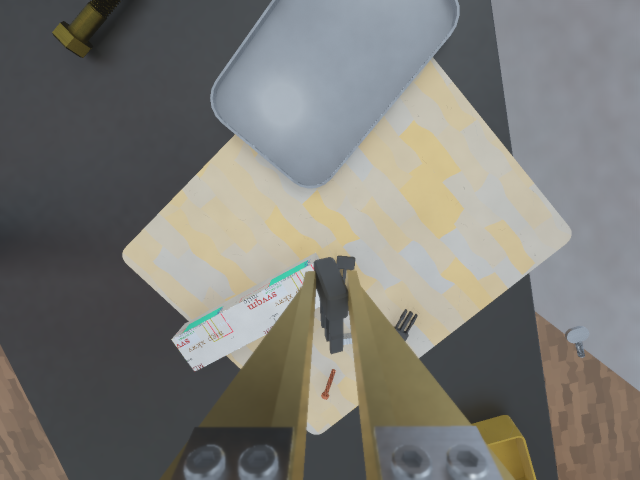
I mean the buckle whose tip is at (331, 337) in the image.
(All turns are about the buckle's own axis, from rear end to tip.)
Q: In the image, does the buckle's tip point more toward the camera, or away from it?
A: Away
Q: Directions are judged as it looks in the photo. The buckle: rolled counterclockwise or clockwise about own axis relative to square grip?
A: Counterclockwise
